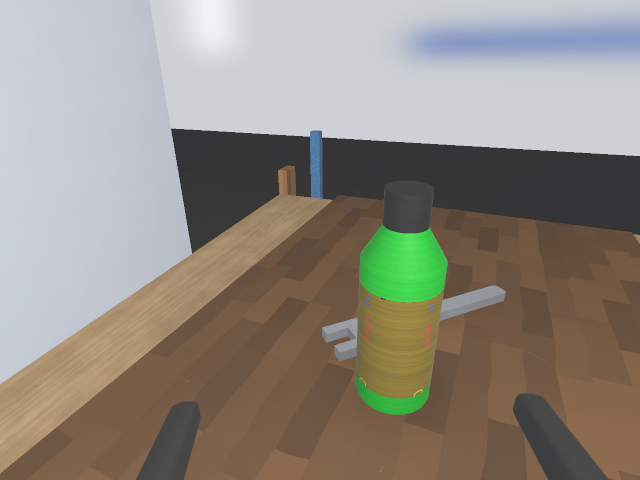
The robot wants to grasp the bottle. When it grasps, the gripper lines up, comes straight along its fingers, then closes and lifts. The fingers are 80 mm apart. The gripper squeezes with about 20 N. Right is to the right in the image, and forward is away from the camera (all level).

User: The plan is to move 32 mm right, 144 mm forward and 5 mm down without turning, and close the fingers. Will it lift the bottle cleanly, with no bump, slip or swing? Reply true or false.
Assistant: true
